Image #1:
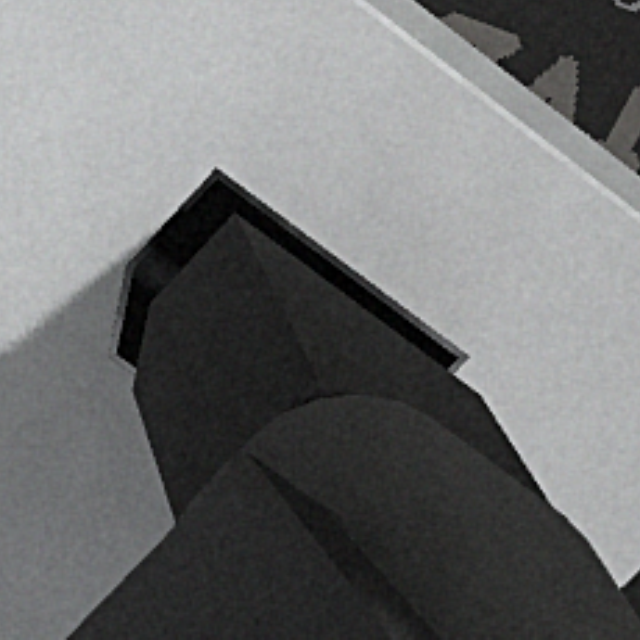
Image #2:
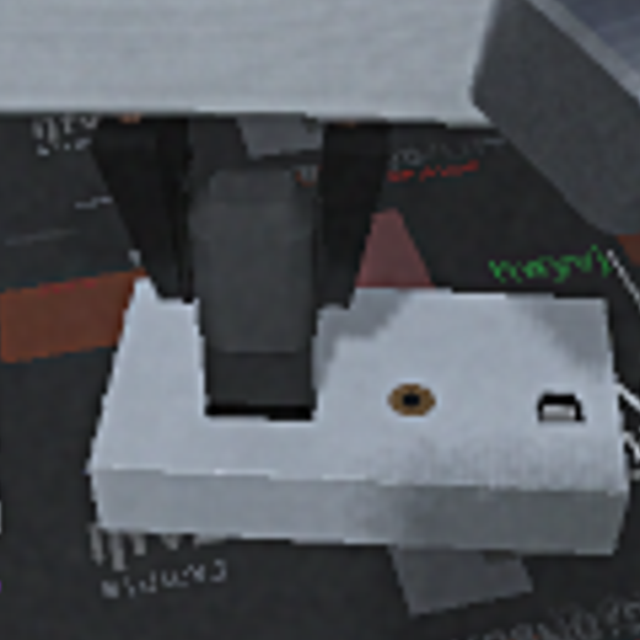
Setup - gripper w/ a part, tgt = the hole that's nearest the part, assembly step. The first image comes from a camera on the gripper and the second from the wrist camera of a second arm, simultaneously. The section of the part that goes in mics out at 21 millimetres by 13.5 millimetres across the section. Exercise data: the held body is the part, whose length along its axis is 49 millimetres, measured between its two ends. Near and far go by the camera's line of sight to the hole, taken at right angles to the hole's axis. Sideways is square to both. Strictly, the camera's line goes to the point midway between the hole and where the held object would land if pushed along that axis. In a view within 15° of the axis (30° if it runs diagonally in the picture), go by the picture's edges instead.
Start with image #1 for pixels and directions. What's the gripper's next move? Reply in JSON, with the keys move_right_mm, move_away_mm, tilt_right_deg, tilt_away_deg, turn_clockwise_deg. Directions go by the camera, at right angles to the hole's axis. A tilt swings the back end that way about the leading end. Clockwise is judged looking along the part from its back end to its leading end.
{"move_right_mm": -0.1, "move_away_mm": 0.1, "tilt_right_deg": 0, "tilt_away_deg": 0, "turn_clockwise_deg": 0}
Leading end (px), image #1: (286, 376)
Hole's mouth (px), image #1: (269, 342)
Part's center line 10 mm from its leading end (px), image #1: (340, 490)
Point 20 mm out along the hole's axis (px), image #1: (380, 579)
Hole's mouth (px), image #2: (262, 393)
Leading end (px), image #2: (261, 381)
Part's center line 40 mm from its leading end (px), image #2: (253, 225)
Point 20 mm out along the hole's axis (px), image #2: (259, 320)
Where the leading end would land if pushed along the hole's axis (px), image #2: (262, 393)
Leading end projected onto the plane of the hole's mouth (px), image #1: (270, 340)
